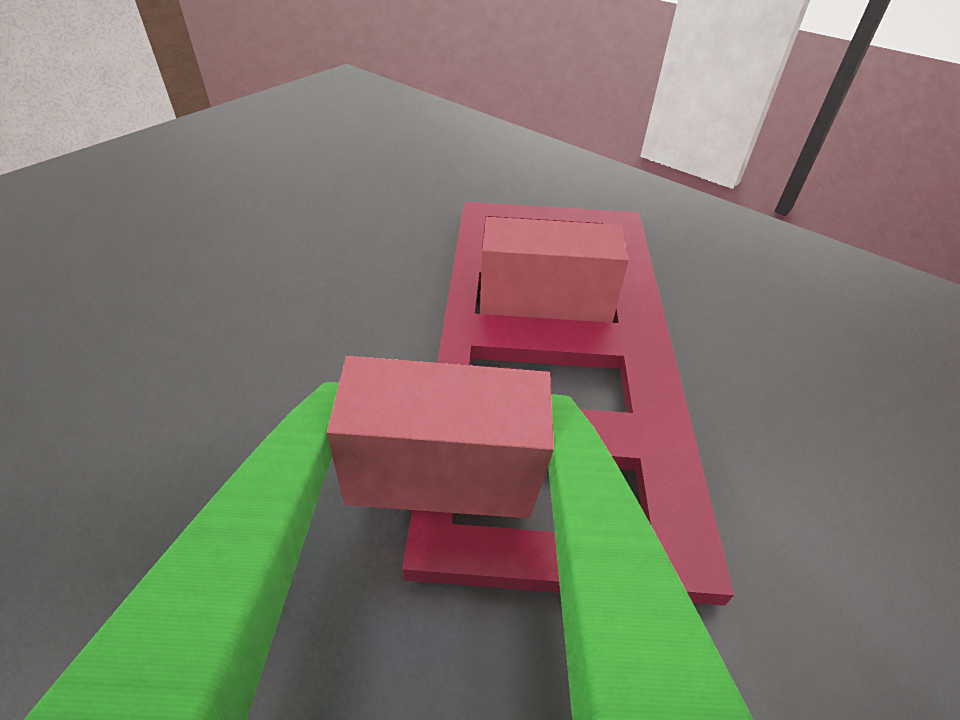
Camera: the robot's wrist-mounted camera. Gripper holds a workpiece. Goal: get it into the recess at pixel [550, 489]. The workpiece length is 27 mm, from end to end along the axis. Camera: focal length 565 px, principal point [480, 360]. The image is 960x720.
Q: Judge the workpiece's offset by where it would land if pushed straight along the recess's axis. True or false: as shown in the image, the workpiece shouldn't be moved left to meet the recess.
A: True

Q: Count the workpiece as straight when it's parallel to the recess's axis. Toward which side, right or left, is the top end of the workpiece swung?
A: right

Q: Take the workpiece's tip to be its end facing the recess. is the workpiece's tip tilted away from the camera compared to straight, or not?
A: yes

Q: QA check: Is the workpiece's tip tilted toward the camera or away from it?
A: The tip is tilted 4° away from the camera.

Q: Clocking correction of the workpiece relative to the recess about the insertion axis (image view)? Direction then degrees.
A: CW 2 deg

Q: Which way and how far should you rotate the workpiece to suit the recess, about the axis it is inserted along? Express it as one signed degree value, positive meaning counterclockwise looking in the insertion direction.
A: -2°
